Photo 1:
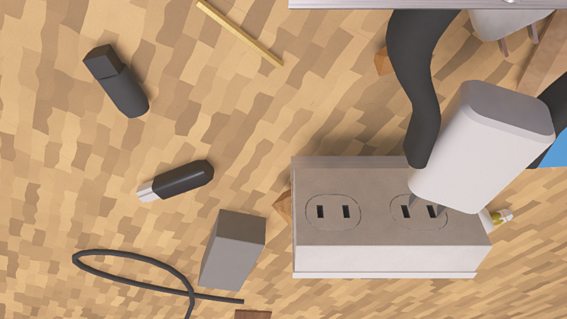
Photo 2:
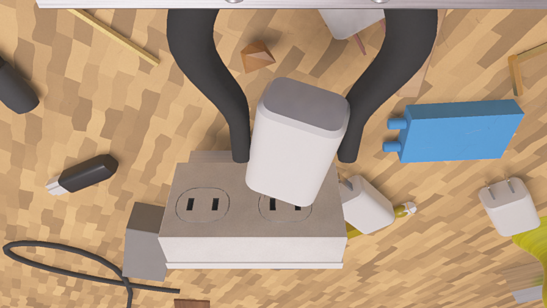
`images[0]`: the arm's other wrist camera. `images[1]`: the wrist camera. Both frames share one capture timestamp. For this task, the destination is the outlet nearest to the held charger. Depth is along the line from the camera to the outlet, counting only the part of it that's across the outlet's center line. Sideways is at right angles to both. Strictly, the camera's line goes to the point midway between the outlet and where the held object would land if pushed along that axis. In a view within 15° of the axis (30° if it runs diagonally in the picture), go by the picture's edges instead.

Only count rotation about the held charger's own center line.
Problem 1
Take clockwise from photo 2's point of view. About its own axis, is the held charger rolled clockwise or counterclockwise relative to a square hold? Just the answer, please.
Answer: clockwise
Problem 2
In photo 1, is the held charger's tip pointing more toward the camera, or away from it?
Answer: away
